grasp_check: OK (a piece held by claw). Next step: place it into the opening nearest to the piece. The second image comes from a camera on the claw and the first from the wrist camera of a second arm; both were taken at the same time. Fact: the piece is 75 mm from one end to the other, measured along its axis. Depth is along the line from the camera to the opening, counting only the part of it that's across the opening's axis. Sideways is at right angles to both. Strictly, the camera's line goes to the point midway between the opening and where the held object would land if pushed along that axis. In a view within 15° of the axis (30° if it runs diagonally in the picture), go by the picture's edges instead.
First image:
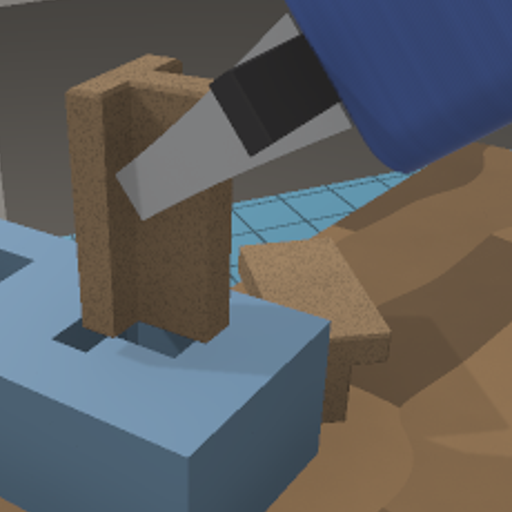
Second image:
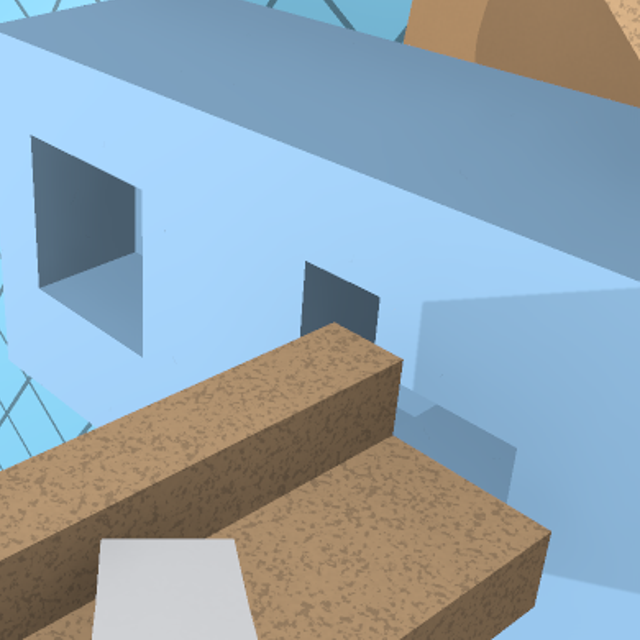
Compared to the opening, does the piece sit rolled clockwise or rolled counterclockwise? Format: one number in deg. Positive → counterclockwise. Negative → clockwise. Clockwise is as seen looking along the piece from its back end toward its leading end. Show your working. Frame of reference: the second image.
Across its leading end, its midline runs from (334, 430) to (540, 560)
Matched to the opening, that would run from (334, 430) to (540, 560)
So it's rolled about 0°
Answer: 0
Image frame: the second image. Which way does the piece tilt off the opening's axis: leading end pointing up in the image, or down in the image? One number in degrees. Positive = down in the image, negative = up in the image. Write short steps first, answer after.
Leading end at (428, 490)
30 mm back along its center line: (274, 584)
If it were straight, that would be at (276, 589)
The difference has a component of 5.7 px up in the image
At about 8.5 px/mm, that's 5.7 / 8.5 = 0.7 mm
Its back end leans asin(0.7 / 30) = 1° that way, so its leading end points down in the image
Answer: 1
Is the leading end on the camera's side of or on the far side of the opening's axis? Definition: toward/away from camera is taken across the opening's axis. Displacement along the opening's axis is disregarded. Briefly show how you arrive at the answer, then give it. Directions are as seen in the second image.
The second image: leading end at (428, 490), opening at (394, 424)
The first image: leading end at (166, 320), opening at (136, 329)
Let g be the gap along the axis, d the offset away from the second image's camera, and s the offset downward in the second image
s ≈ 10.3 mm
In the second image it looks 0.8 mm out along the axis: 0.74 g + 0.67 d - 0.03 s = 0.8
In the first image it looks 9.5 mm across the axis (right is positive): -0.96 d + 0.27 s = 9.5
Solving: g = 7.8 mm, d = -7.0 mm
Answer: Camera's side
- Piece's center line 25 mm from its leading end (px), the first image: (165, 248)
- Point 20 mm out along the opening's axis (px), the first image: (134, 275)
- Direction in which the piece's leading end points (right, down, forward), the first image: [0.08, 0.83, 0.55]
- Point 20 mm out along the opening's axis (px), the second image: (302, 478)
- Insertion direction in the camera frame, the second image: [0.79, -0.29, 0.54]
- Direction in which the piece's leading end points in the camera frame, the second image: [0.80, -0.27, 0.54]
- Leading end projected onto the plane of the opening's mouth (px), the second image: (462, 467)
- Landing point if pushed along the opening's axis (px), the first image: (167, 341)
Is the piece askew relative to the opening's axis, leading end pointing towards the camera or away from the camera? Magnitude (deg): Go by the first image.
1° towards
